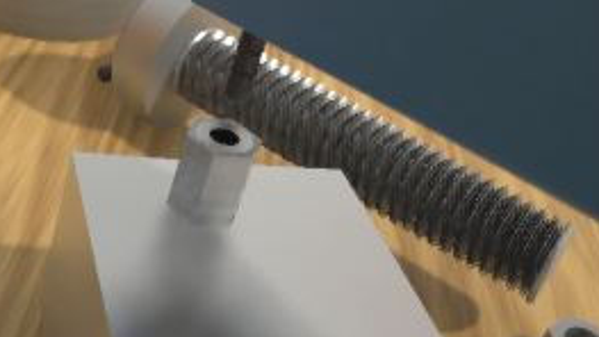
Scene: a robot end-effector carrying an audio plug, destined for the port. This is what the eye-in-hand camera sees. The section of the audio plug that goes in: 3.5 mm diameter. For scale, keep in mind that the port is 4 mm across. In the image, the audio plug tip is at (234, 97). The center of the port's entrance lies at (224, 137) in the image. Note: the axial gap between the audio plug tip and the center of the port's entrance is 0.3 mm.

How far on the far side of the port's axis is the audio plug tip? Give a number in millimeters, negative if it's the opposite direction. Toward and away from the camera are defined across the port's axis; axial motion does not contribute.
10.9
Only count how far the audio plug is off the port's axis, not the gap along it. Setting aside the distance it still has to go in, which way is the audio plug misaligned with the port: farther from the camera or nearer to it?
Farther
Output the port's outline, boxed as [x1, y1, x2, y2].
[209, 128, 239, 145]
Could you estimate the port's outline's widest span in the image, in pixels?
32 px
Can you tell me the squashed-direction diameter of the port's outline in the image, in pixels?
16 px
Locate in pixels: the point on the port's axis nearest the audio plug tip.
(224, 135)
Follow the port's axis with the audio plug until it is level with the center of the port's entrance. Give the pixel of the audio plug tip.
(234, 98)
